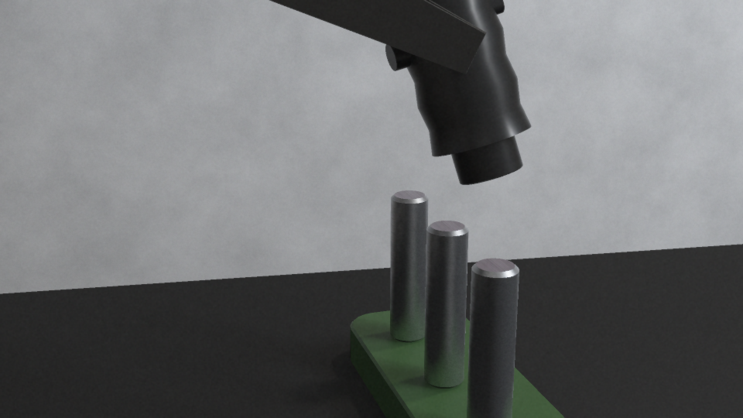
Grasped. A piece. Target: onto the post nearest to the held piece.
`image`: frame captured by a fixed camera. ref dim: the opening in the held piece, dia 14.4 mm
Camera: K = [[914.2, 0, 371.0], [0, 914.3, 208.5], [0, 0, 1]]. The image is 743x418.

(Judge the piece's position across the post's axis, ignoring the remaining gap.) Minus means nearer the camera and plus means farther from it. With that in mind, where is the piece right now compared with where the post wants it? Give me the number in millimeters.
+4.6 mm
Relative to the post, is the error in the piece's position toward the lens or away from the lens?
Away from the lens
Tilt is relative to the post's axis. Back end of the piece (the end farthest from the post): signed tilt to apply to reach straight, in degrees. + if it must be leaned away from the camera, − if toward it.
-6°
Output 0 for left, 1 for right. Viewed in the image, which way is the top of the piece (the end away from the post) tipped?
0
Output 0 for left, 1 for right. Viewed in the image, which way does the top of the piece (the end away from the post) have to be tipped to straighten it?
1
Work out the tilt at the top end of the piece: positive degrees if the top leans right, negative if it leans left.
-18°
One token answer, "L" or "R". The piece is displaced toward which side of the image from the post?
L
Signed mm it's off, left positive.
2.1 mm
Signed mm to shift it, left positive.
-2.1 mm
